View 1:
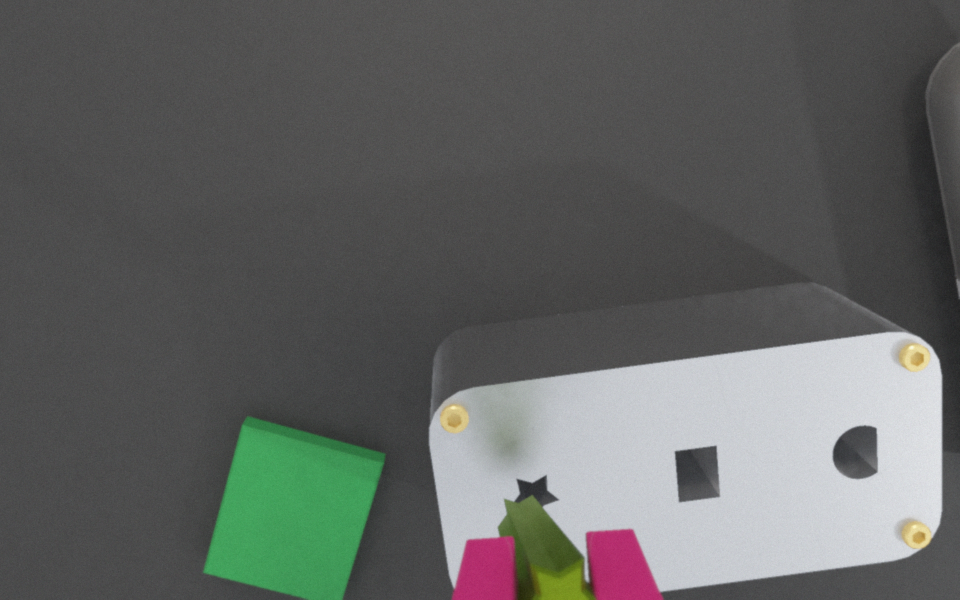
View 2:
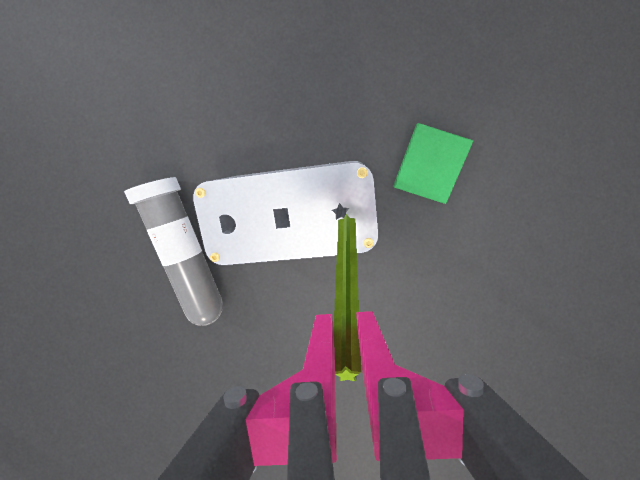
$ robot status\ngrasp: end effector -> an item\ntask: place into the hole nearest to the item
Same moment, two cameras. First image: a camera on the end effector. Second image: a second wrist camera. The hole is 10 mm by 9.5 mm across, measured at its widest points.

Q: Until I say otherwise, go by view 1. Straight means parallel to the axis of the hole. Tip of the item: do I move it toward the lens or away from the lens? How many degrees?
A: Toward the lens, 22°

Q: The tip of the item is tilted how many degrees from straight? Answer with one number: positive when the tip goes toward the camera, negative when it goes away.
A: -22°

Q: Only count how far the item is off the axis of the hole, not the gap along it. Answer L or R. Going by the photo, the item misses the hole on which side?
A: L

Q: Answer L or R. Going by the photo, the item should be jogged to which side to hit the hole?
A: R

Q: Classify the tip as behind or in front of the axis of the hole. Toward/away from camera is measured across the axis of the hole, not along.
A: In front

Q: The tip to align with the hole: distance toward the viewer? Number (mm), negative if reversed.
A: -3
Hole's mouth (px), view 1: (534, 495)
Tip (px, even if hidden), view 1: (519, 516)
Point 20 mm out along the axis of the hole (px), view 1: (544, 547)
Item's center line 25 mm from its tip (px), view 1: (527, 532)
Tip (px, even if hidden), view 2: (347, 220)
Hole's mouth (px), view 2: (340, 212)
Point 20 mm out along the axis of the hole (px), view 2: (338, 220)
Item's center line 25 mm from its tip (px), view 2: (347, 253)
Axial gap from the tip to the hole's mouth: 12 mm
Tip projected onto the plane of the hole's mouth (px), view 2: (347, 215)
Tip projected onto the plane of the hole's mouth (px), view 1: (515, 487)
